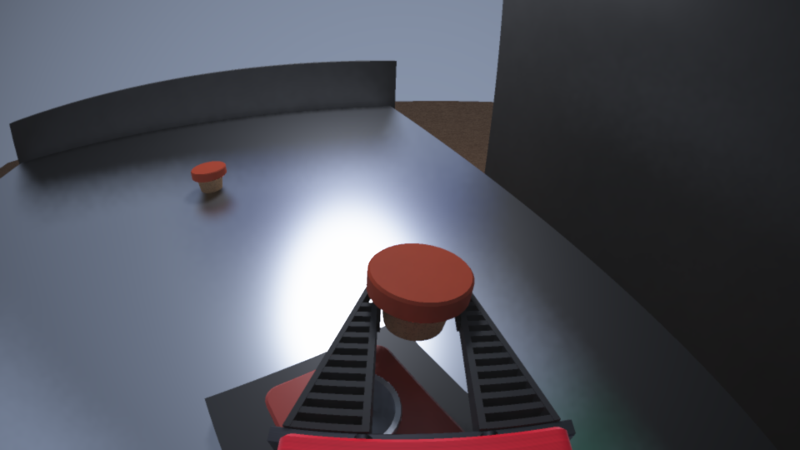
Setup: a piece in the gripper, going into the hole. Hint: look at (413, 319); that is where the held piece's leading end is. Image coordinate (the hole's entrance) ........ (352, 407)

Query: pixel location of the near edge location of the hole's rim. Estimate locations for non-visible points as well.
(349, 445)
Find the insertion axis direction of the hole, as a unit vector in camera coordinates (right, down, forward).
[-0.04, 0.86, 0.50]
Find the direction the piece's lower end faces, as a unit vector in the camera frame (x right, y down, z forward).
[-0.10, 0.89, 0.45]
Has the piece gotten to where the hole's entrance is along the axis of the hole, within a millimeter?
no
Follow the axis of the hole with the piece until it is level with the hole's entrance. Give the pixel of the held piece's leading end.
(412, 329)
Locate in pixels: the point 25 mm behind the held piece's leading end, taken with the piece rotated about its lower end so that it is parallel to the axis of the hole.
(417, 273)
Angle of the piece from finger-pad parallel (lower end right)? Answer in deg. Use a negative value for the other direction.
-6
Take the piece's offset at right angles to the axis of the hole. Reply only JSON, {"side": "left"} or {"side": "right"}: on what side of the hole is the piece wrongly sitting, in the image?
{"side": "right"}
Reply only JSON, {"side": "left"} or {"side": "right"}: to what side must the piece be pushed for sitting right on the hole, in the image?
{"side": "left"}
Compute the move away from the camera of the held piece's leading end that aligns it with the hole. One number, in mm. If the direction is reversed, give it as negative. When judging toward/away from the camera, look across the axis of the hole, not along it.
-41
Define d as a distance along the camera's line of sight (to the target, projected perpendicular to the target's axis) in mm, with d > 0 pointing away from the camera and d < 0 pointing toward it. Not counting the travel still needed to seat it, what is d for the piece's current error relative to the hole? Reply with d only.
41
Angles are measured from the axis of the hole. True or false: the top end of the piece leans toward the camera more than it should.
False
